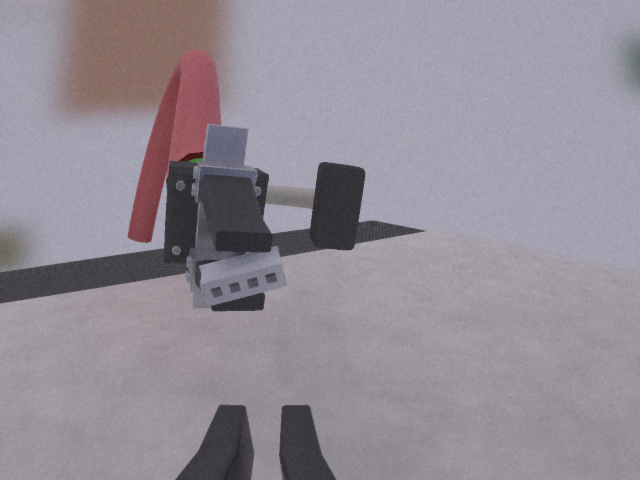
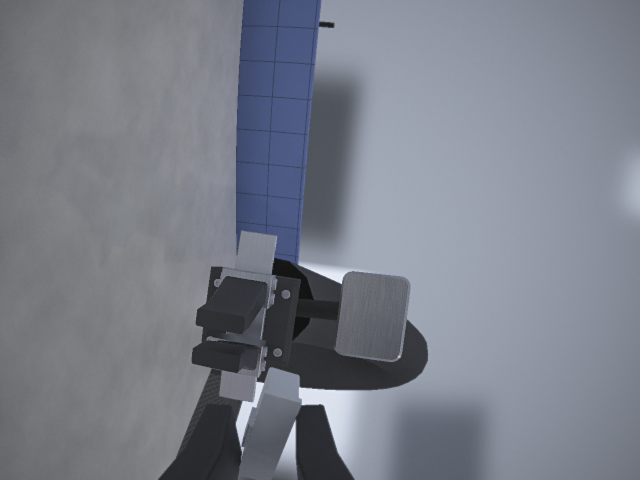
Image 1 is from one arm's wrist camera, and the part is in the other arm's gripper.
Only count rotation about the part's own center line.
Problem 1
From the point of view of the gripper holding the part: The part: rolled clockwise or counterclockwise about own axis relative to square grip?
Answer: Clockwise

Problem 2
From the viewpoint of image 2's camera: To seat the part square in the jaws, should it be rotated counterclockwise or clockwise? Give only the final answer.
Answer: Counterclockwise

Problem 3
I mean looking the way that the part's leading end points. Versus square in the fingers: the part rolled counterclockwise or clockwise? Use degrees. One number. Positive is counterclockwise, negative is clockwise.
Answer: -20
